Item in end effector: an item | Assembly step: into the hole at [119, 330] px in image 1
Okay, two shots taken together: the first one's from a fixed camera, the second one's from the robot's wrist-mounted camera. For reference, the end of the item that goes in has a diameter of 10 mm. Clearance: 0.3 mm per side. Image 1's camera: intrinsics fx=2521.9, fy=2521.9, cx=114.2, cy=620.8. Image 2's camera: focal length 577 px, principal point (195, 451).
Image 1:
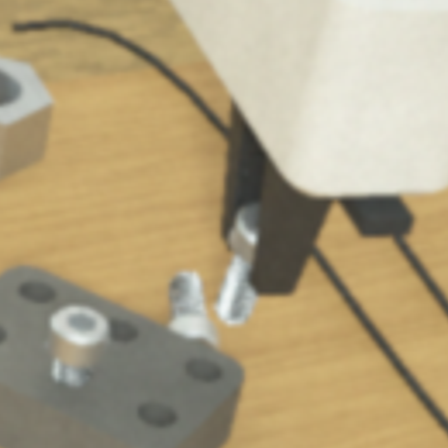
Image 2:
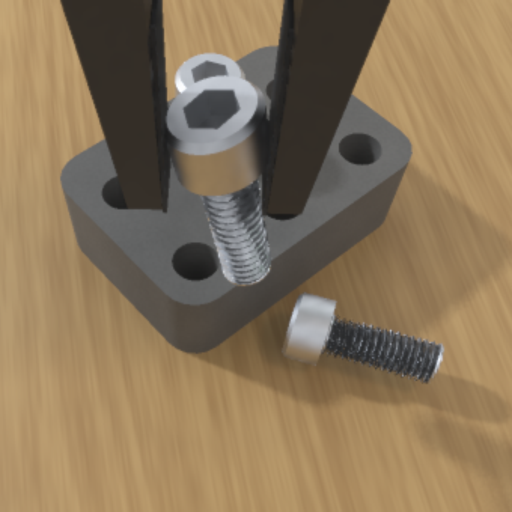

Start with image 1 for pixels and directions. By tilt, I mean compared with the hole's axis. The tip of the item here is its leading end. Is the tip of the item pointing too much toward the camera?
No
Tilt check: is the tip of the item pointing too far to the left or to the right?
left
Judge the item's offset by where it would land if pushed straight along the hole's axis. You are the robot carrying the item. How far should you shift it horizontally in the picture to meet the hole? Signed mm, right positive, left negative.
-29 mm
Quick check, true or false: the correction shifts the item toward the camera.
True
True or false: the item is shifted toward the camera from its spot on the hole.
False
